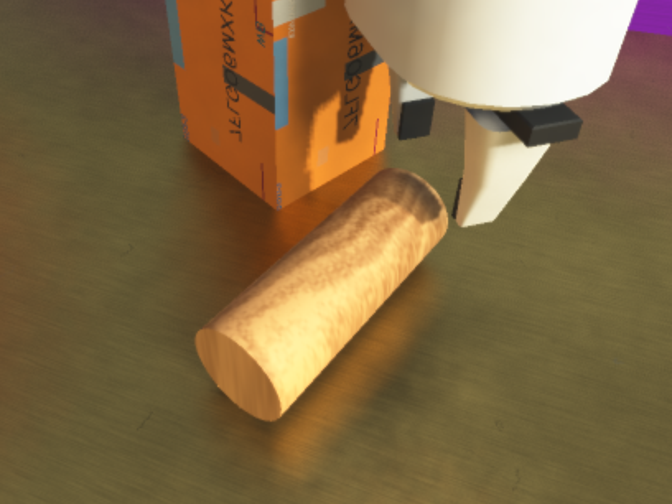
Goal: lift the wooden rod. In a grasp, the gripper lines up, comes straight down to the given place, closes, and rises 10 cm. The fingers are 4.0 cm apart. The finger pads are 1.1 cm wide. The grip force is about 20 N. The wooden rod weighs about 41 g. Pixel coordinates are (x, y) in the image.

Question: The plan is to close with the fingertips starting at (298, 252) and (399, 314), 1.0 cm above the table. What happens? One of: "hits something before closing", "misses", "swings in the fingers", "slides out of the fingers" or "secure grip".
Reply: secure grip
